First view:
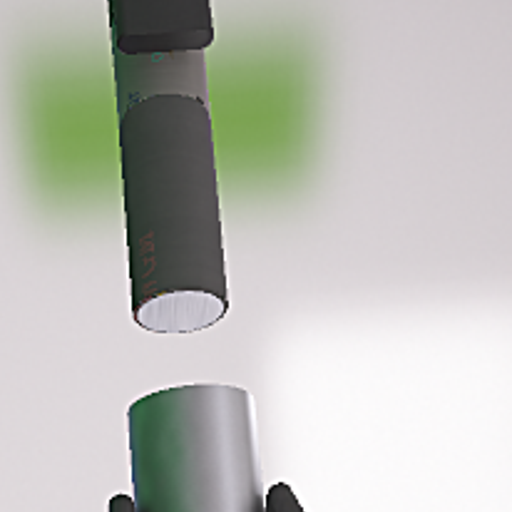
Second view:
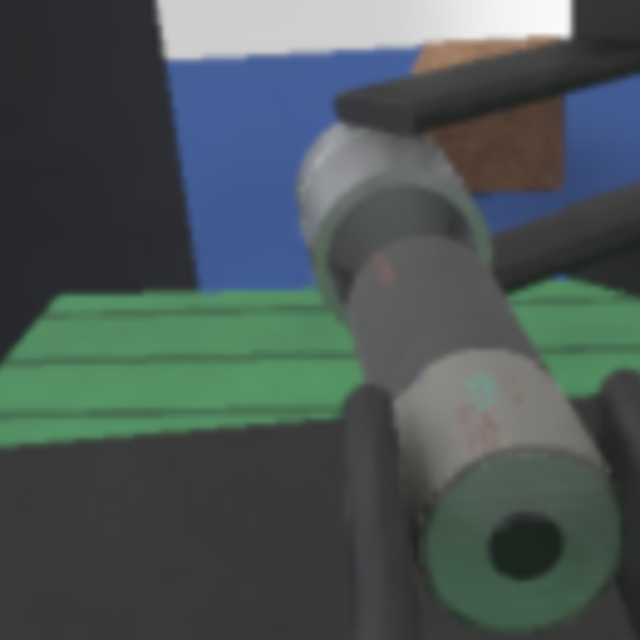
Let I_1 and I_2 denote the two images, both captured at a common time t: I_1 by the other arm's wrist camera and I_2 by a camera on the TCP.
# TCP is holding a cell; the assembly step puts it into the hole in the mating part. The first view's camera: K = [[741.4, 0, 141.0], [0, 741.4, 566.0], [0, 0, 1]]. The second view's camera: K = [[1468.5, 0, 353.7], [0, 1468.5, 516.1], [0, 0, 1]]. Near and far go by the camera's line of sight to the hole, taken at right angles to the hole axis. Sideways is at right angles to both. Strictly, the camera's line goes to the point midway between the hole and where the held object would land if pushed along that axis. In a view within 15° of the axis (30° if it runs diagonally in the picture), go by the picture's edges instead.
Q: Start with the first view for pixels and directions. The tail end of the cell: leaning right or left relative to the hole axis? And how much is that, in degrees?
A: 0°
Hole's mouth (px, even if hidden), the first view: [190, 408]
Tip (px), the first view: [180, 313]
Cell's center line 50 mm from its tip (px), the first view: [163, 106]
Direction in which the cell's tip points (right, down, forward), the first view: [0.07, 0.99, -0.13]
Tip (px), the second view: [422, 308]
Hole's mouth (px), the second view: [402, 259]
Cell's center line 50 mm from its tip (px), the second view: [487, 457]
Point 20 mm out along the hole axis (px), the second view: [420, 301]
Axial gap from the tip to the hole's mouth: 22 mm
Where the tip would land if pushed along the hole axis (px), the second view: [402, 262]
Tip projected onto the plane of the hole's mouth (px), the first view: [188, 408]
